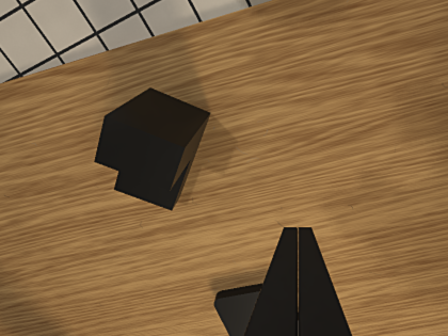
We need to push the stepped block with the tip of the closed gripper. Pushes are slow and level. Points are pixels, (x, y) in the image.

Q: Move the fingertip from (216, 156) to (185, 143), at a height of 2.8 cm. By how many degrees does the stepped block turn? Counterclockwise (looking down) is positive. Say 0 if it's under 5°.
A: 17
